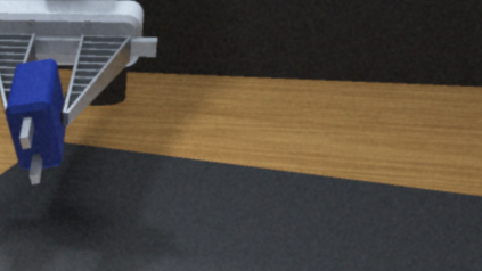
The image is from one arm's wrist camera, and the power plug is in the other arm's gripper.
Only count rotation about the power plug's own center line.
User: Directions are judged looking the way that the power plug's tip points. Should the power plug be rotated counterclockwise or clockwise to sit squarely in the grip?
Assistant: counterclockwise

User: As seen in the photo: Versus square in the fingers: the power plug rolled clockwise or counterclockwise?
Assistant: counterclockwise

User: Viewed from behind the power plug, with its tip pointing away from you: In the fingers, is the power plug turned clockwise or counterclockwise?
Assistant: clockwise

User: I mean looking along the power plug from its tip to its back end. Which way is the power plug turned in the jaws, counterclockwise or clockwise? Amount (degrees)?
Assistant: 9 degrees counterclockwise
